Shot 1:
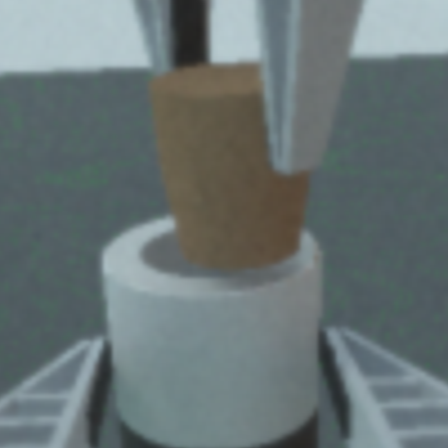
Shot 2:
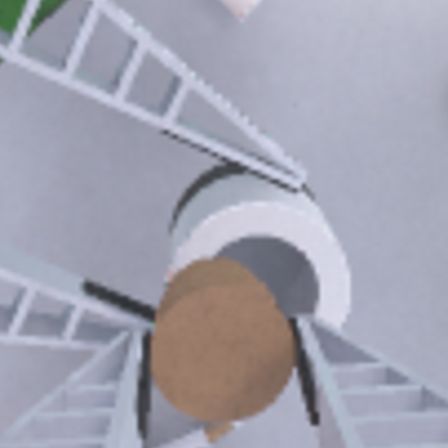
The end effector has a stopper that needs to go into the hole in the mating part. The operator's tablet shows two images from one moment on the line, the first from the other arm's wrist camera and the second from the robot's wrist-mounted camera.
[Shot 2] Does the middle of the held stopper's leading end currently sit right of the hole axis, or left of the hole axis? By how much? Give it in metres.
Left, 0.0082 m
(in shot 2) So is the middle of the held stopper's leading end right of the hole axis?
No
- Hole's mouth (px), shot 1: (210, 249)
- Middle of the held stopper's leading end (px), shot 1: (240, 247)
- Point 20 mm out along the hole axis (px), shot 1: (204, 121)
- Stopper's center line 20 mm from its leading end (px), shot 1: (232, 111)
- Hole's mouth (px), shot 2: (258, 294)
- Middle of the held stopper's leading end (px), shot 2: (213, 304)
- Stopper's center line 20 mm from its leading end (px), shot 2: (220, 345)
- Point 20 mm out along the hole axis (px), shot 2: (267, 333)
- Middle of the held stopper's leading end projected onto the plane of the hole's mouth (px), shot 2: (212, 298)
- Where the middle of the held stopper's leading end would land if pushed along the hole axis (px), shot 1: (241, 265)
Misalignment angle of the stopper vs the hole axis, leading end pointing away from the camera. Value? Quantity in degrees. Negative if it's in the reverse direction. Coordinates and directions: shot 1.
-2
